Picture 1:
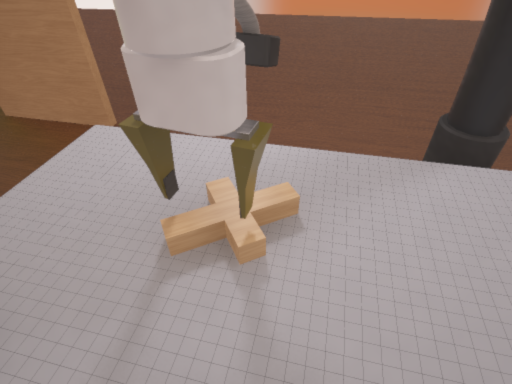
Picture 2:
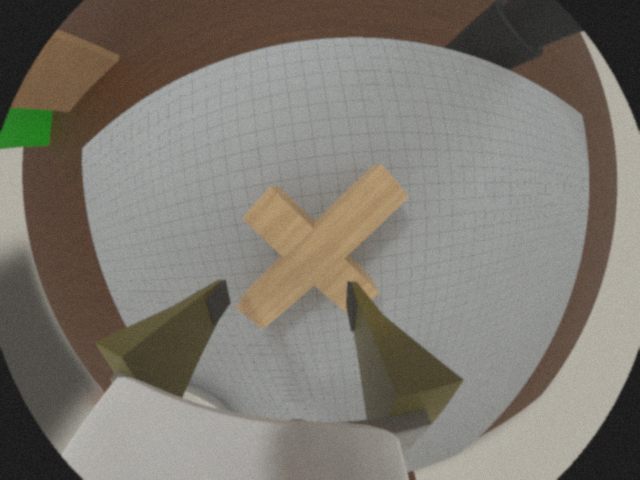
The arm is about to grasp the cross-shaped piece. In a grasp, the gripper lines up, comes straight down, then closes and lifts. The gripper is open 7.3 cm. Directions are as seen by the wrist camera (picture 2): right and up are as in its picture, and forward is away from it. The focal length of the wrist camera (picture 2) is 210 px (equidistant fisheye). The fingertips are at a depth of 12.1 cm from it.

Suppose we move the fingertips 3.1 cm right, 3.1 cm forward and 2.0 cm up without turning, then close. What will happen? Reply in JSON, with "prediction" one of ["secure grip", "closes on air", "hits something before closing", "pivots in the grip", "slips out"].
{"prediction": "hits something before closing"}

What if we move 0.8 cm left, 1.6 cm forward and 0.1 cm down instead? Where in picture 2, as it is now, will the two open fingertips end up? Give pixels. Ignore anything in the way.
(228, 287) and (331, 289)

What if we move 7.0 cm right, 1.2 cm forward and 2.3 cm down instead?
(339, 322) and (436, 313)

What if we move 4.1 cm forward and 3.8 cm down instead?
(252, 322) and (339, 324)
